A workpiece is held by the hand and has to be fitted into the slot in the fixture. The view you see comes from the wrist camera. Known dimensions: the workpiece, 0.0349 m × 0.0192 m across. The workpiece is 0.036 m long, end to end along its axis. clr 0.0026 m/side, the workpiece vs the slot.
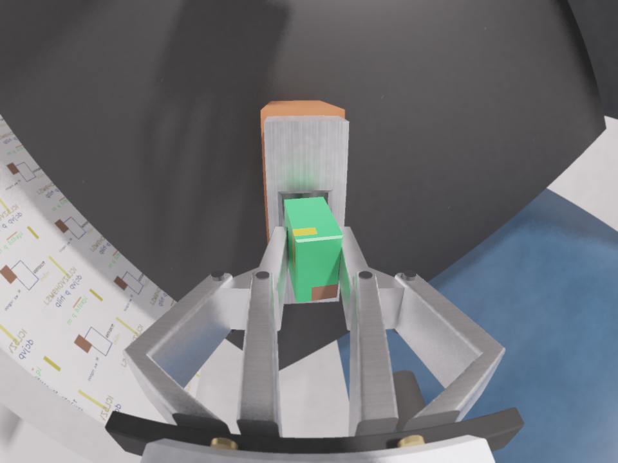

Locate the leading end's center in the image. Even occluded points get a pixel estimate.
[303, 227]

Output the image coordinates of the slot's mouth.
[305, 228]

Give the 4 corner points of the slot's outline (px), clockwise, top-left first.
[281, 195], [328, 193], [326, 259], [284, 260]

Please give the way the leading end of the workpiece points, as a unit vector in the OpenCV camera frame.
[-0.19, -0.54, 0.82]

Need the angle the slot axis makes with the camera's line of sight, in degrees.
27 deg

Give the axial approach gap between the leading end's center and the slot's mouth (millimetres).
7.2 mm

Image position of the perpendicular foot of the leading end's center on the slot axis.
[306, 235]

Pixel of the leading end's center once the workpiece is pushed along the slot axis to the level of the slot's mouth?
[302, 221]

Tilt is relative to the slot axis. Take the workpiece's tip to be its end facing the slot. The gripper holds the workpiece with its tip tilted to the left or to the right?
The tip is tilted to the left.

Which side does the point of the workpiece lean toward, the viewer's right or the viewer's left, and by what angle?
The viewer's left, 6°

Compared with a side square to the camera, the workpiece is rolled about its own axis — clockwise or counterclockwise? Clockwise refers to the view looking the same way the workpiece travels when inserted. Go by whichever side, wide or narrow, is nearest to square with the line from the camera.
Clockwise

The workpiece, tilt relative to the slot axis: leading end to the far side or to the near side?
Near side

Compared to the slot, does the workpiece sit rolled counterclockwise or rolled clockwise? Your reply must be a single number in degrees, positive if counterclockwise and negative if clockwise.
0

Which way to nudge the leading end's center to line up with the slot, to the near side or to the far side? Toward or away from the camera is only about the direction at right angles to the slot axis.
Far side

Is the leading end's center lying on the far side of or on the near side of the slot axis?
Near side
